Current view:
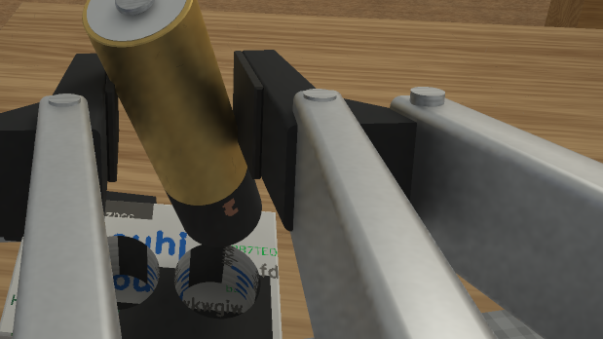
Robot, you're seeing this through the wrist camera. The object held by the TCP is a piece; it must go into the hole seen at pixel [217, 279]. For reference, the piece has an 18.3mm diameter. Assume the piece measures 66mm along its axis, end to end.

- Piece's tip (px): [220, 210]
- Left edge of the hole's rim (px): [174, 272]
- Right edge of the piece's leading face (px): [262, 210]
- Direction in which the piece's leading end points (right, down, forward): [0.29, 0.64, 0.72]
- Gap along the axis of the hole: 13.8 mm
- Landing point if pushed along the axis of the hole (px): [217, 246]

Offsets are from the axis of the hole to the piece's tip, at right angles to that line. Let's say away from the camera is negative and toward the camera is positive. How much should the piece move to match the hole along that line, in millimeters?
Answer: +8.7 mm

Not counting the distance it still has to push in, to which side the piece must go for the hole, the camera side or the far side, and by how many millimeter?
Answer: To the camera side, 8.7 mm.

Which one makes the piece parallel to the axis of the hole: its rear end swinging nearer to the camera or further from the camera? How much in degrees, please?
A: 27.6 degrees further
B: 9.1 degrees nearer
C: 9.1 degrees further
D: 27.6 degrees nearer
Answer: C

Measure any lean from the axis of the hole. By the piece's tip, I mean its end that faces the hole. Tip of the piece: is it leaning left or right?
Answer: Right.

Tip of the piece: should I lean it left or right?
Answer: Left.
